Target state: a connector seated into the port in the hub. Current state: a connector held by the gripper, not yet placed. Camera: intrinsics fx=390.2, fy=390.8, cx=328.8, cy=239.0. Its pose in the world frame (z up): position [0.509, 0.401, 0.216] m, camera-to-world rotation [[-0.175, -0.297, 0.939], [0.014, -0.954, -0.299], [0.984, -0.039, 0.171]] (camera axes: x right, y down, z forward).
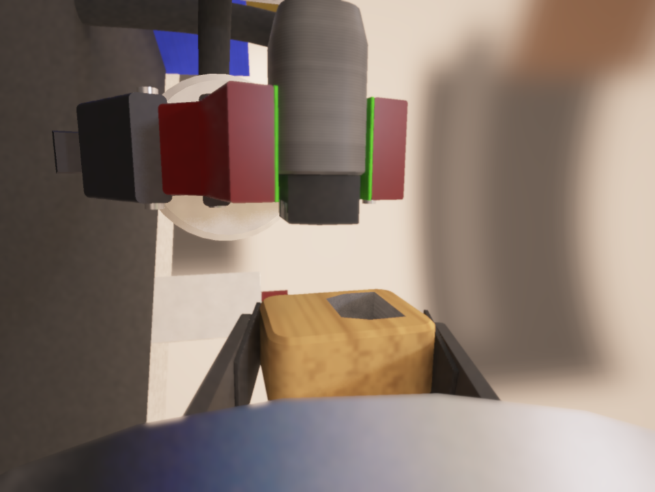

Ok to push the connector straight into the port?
Not yet. Shift the connector 1.09 cm right and 0.65 cm to the far side. Then guide it straight in.
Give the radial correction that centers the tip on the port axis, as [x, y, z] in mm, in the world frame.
[4.0, -0.8, 12.0]
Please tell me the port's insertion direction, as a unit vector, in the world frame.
[-0.14, -0.99, -0.02]
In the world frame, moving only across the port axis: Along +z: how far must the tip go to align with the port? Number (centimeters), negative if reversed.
+1.20
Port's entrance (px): (361, 305)
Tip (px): (314, 219)
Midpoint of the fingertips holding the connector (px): (326, 147)
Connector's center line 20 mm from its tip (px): (315, 123)
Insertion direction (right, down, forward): [-0.01, 0.99, 0.17]
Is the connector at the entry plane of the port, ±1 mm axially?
No
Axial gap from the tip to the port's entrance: 2.11 cm
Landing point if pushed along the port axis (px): (314, 313)
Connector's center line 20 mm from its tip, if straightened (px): (315, 123)
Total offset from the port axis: 1.27 cm
